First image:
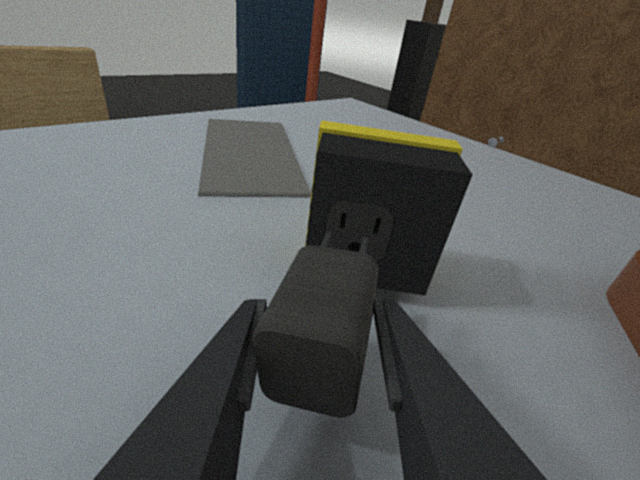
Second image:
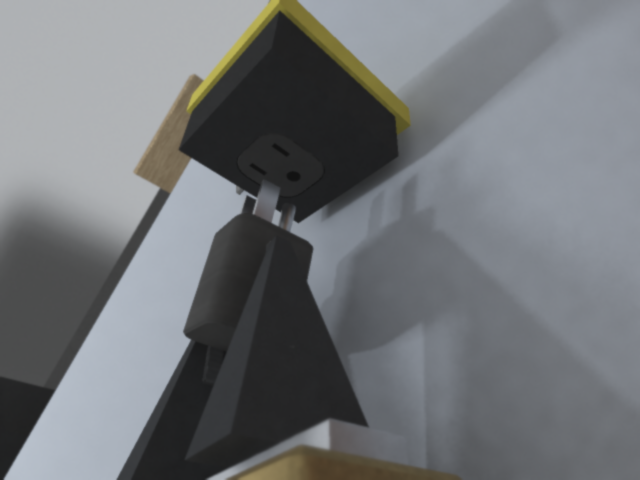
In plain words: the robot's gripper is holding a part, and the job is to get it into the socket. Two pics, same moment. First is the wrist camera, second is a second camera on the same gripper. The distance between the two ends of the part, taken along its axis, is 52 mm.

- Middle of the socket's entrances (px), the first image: [357, 234]
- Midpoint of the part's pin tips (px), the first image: [346, 254]
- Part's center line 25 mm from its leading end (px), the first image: [330, 300]
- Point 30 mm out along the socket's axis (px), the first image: [357, 287]
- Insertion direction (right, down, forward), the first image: [0.09, -0.55, 0.83]
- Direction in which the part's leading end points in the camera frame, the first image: [0.25, -0.52, 0.82]
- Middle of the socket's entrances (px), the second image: [280, 167]
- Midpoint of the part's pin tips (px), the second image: [275, 198]
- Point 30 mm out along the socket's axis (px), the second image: [271, 234]
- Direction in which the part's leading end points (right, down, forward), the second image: [0.15, -0.86, 0.50]
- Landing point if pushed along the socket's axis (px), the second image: [278, 175]
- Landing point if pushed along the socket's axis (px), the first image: [347, 237]

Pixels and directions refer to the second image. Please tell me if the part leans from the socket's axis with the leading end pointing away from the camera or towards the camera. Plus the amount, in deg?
8 degrees towards

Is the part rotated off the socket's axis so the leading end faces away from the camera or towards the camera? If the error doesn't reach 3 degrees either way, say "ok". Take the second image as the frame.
Towards

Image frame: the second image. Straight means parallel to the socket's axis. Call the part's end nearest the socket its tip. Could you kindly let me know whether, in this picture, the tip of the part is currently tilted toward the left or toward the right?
The tip is tilted toward the right.

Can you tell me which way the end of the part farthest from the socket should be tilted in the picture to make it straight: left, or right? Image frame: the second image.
Right

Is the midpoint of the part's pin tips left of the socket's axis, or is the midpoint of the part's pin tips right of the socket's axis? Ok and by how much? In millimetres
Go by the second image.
0 mm

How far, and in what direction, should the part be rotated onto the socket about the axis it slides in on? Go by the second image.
7 degrees clockwise

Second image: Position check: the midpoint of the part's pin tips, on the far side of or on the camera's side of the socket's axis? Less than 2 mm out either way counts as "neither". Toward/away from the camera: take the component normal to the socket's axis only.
Far side

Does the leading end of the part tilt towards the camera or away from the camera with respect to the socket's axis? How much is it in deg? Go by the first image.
2 degrees away

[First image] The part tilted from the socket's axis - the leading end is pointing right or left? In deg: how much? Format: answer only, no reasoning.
9 degrees right

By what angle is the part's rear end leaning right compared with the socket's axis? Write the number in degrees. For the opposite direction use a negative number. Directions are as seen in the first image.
-9
